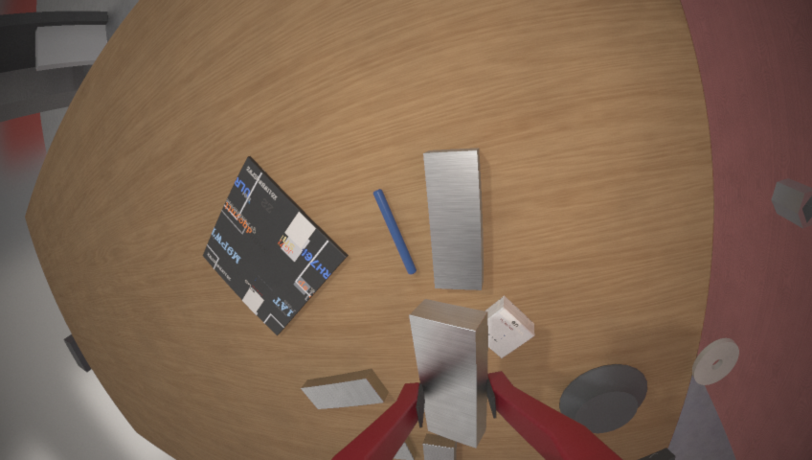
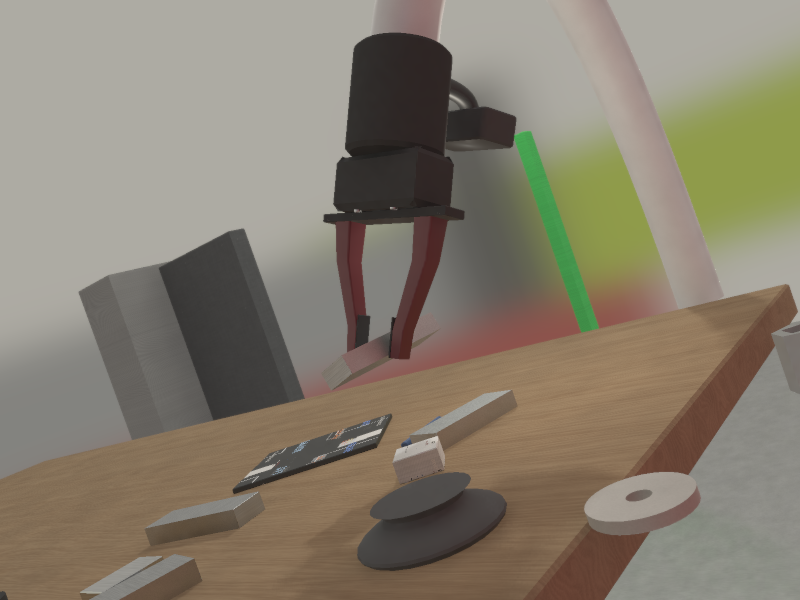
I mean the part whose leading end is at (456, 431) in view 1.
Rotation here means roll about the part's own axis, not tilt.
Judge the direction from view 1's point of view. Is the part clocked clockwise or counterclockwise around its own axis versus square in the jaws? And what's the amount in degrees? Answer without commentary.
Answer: clockwise, 31°
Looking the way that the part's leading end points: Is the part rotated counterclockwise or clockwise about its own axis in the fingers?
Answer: clockwise
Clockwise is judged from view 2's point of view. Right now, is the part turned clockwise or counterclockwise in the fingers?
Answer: counterclockwise
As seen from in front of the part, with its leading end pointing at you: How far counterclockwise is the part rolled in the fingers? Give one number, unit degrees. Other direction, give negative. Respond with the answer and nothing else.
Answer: +31
